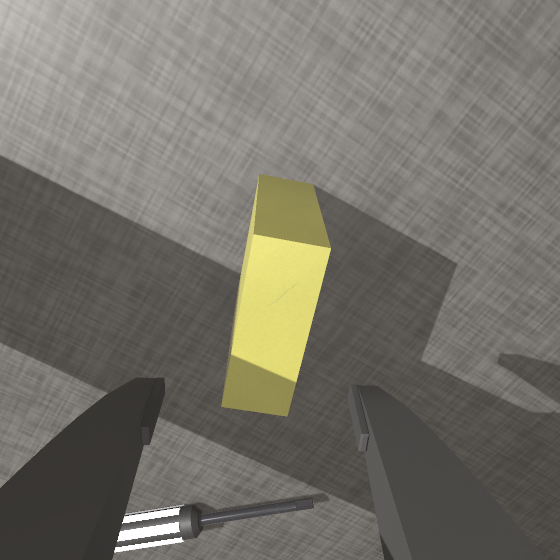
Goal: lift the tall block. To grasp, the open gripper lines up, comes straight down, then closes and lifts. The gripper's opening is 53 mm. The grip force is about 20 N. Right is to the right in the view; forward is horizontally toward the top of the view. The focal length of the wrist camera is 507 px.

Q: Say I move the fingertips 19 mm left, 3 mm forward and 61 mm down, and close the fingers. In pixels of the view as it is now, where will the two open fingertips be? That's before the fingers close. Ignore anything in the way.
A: (144, 284) and (279, 289)

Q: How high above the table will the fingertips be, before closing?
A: 37 mm

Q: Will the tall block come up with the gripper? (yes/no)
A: no

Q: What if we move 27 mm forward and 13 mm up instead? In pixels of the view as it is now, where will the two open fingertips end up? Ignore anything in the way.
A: (143, 326) and (362, 334)

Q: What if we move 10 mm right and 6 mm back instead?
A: (201, 401) and (380, 407)

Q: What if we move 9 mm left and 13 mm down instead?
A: (144, 358) and (314, 364)

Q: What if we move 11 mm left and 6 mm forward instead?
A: (122, 368) and (310, 375)
